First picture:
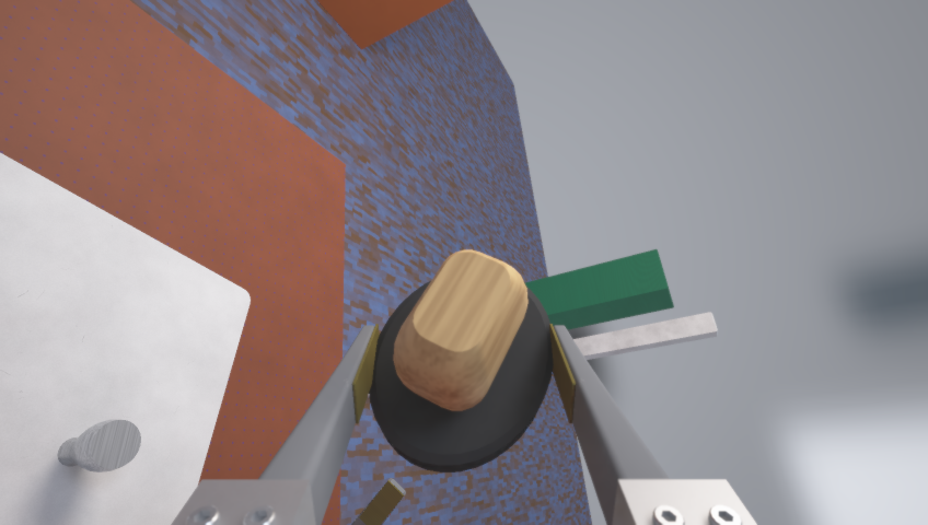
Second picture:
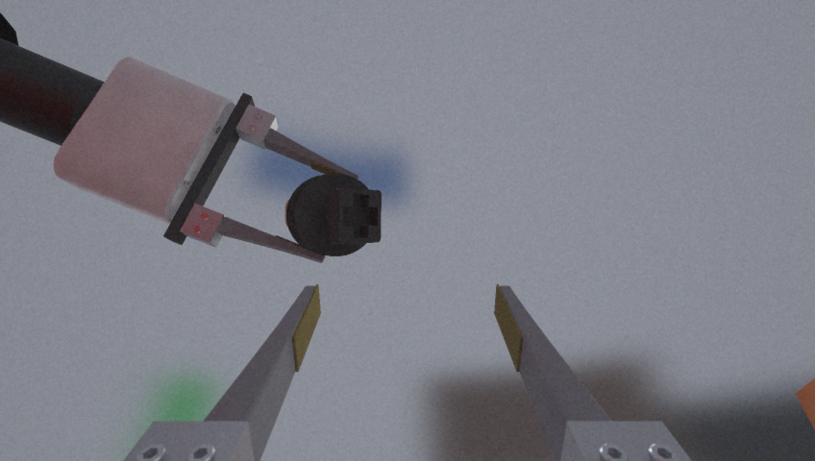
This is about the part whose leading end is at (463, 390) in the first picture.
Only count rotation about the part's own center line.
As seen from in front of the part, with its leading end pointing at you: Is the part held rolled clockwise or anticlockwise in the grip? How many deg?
27° anticlockwise
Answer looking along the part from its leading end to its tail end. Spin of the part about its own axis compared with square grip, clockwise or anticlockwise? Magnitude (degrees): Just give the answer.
27° anticlockwise
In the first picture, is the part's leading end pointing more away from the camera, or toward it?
away
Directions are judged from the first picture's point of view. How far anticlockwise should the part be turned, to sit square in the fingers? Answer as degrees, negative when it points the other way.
27
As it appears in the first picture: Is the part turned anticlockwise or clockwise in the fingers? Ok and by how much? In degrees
27° clockwise
